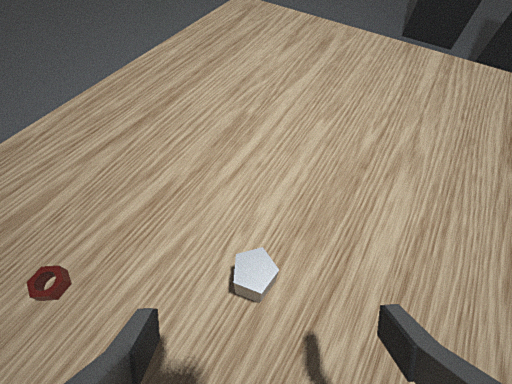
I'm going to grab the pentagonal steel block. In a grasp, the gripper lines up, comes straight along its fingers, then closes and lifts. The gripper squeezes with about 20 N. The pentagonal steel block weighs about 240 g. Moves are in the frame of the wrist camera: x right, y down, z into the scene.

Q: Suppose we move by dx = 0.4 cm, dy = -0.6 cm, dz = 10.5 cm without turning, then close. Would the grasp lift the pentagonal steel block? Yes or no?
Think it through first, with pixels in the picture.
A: Open fingertips: (208, 256) and (327, 255)
Their height above the table: 2.2 cm
Way in: clear.
The fingers overlap it by 2.6 cm from their tips.
Width at the pads: 3.4 cm
Once gripped, the pads press on it head-on.
Weight: about 240 g
Center of mass: (254, 275)
The pads can hold that.
Answer: Yes
